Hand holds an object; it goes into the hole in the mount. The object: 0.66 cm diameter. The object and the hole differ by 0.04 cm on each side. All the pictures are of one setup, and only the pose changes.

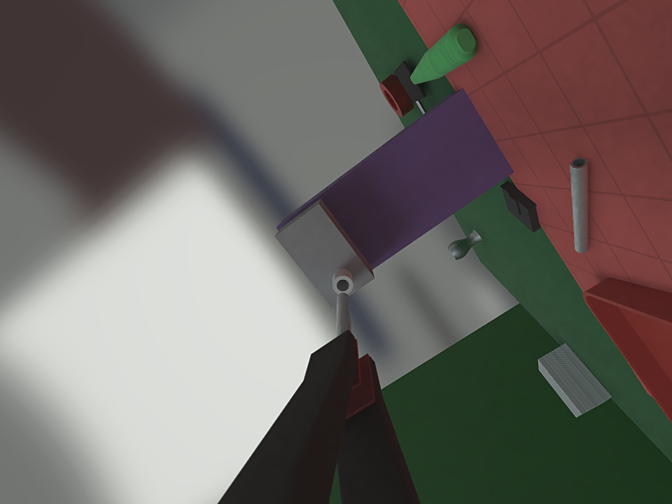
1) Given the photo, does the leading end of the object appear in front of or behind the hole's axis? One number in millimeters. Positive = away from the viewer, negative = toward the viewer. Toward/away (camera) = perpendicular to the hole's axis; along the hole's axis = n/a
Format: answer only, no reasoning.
0

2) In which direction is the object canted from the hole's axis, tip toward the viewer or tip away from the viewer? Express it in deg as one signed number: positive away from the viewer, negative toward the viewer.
0

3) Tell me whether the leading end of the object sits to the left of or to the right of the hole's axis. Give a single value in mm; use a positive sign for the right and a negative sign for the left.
0

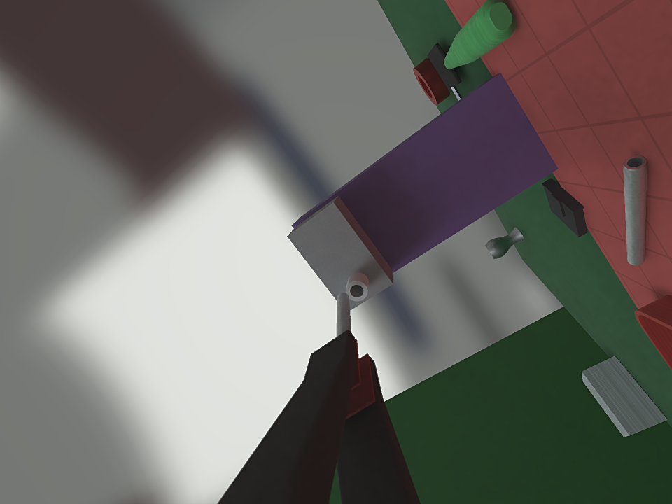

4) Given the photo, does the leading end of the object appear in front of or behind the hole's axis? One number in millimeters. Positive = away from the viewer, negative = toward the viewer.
+4

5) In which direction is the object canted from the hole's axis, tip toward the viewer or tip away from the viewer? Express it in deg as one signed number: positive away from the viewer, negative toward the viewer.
+3

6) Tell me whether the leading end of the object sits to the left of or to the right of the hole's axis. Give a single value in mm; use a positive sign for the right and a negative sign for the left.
-6

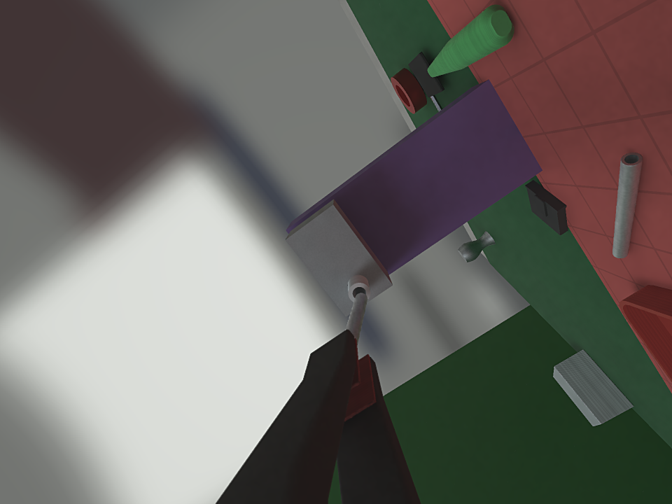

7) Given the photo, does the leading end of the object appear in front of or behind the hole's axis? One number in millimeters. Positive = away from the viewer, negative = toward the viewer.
+2

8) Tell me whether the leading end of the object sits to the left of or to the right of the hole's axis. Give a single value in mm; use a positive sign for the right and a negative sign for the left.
+1

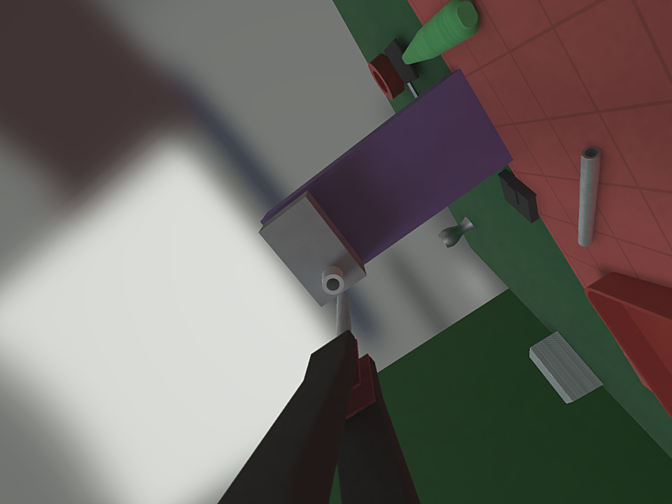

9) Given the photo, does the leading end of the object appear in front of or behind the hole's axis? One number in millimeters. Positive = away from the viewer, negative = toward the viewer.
+6

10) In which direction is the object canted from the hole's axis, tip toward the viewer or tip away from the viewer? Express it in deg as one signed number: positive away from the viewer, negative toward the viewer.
+3

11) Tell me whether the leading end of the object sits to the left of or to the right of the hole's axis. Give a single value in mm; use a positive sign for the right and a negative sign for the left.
+5

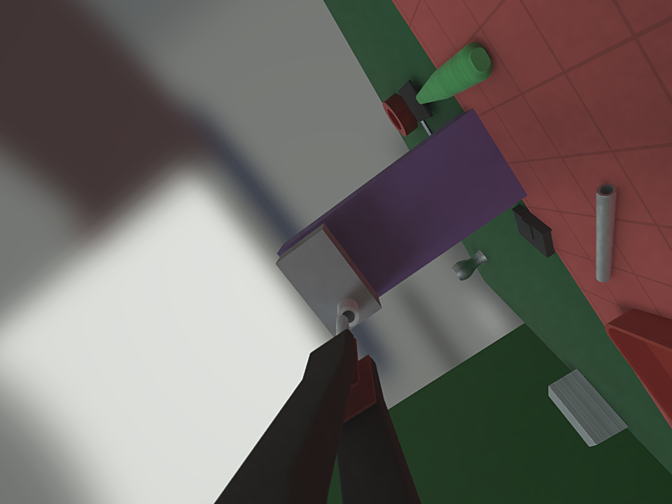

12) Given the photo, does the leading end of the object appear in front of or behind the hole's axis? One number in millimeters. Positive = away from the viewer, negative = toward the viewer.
+1

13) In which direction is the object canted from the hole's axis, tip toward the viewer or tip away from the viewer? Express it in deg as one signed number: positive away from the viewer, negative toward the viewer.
+9

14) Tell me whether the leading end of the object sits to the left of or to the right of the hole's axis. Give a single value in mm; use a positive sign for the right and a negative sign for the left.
-3

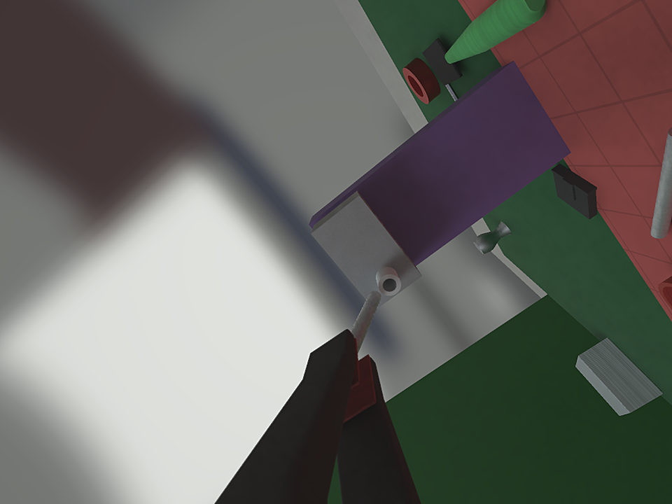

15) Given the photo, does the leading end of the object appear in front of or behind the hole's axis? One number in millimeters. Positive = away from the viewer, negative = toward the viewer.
+3

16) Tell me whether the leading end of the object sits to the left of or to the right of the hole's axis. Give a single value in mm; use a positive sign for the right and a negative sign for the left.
-9

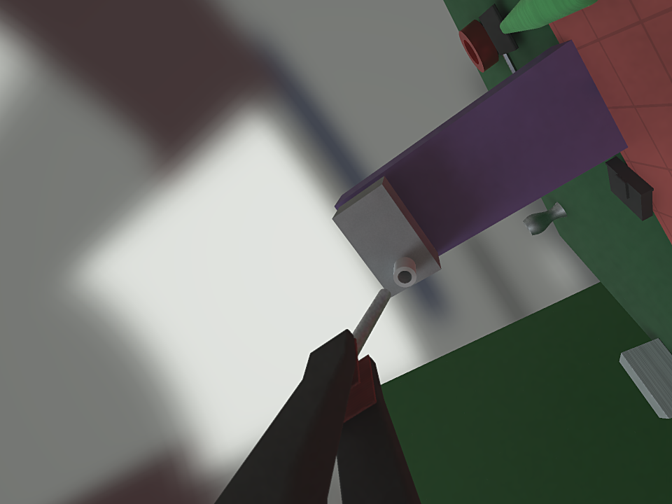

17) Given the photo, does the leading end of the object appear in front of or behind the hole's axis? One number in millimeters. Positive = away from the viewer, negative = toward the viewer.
+7

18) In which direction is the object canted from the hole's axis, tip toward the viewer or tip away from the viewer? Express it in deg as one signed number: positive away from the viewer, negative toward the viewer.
+2

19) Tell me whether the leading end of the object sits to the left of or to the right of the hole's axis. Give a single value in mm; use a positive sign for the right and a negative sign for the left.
-10

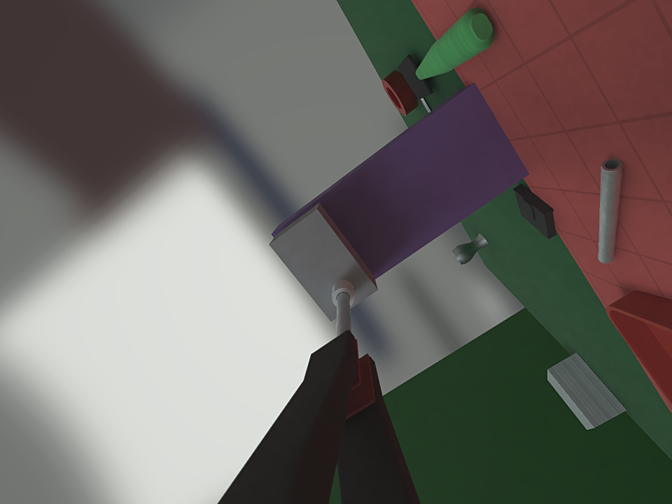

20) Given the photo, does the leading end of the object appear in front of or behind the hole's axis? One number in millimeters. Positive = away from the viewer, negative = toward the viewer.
0

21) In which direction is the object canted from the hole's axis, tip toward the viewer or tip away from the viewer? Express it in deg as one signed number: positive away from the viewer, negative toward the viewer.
0

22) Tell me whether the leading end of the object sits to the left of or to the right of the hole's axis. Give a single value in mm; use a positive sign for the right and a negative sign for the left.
0
